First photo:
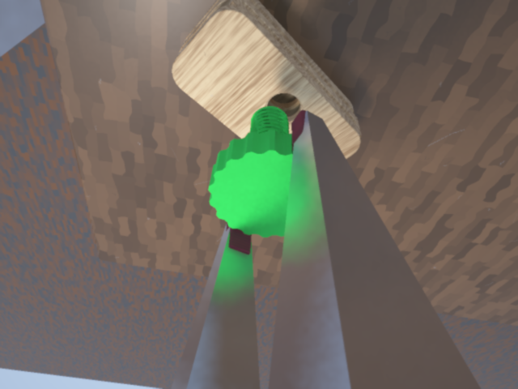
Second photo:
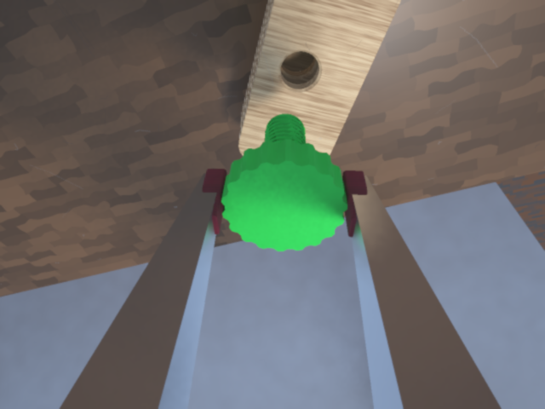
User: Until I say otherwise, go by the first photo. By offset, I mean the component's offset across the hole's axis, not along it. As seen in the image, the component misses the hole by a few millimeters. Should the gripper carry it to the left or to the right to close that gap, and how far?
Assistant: To the right, 7.6 mm

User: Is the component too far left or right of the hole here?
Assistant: left

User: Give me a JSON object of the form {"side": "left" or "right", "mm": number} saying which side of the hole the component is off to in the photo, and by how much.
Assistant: {"side": "left", "mm": 7.6}

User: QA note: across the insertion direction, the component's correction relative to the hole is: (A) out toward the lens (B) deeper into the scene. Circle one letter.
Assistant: B

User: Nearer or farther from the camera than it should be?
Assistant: nearer

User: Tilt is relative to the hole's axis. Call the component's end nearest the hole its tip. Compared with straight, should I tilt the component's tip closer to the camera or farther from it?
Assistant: Closer to the camera.

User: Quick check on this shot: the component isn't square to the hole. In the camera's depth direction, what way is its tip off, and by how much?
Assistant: Away from the camera, 2°

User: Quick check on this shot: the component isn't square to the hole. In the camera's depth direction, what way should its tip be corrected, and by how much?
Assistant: Toward the camera, 2°
